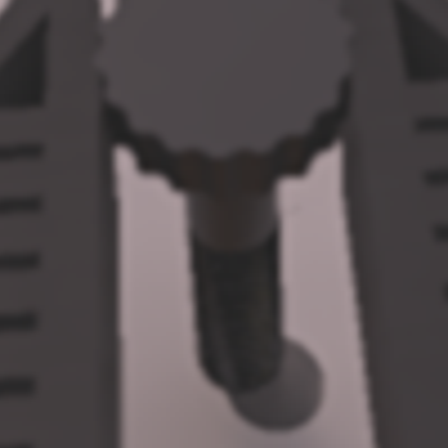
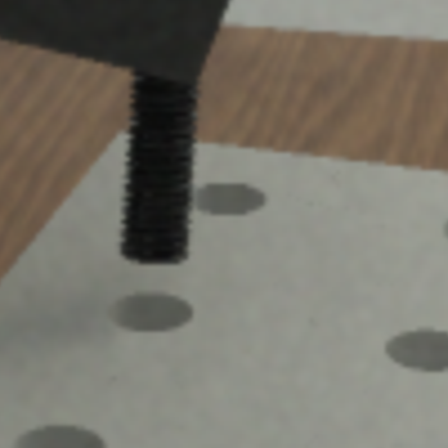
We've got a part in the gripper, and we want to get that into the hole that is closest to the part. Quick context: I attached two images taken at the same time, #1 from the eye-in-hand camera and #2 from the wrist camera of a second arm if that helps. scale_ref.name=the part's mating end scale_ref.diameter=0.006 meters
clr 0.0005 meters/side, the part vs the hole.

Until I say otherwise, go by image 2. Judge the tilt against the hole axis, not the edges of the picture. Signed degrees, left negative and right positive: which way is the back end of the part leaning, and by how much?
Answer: +3°
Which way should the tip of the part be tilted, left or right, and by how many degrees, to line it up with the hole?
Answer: Right, 3 degrees
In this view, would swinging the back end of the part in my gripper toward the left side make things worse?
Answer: No
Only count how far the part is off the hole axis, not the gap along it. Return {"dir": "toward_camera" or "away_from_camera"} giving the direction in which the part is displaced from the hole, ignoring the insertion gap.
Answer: {"dir": "away_from_camera"}
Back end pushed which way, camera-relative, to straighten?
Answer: Toward the camera.
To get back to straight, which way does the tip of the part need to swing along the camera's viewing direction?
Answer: Away from the camera
